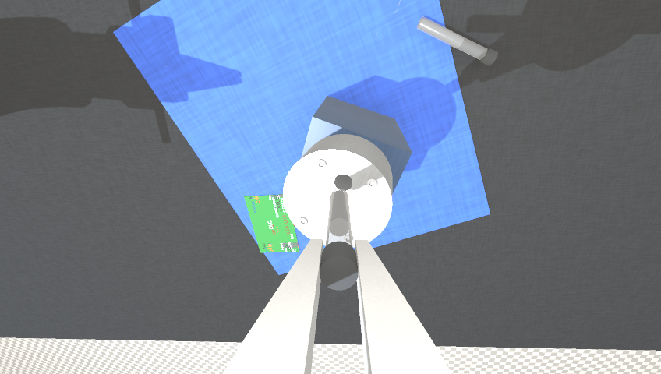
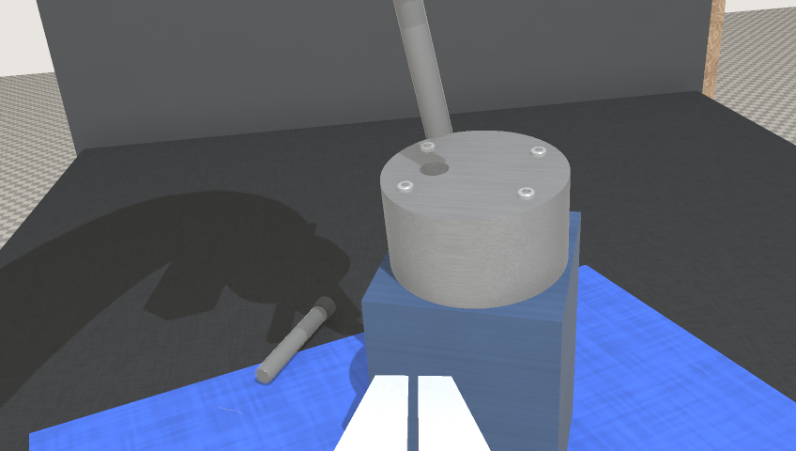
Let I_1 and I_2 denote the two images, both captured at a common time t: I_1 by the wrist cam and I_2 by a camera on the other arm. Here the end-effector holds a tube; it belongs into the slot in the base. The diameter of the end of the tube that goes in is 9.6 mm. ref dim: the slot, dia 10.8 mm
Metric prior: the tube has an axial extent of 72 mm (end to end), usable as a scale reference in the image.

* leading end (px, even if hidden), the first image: (339, 196)
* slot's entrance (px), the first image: (343, 182)
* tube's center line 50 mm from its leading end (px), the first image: (339, 239)
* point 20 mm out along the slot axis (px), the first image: (337, 197)
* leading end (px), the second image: (439, 137)
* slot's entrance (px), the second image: (434, 168)
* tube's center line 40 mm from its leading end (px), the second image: (413, 24)
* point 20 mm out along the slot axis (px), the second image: (430, 118)
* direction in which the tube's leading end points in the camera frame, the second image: [0.24, 0.90, 0.36]
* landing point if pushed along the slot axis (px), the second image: (442, 168)
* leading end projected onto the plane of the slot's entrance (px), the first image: (343, 187)
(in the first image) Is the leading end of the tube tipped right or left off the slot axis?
left
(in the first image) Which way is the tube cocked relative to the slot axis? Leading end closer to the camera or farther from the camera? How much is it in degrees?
farther, 11.0°
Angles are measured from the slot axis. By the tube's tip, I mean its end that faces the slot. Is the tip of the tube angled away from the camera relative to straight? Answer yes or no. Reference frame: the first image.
yes
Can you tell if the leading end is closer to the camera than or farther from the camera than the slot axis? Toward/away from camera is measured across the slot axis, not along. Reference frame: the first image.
farther
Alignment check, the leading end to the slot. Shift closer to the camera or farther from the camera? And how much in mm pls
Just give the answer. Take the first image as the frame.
closer, 3 mm
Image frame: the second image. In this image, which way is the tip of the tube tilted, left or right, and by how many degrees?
Right, 8.5 degrees
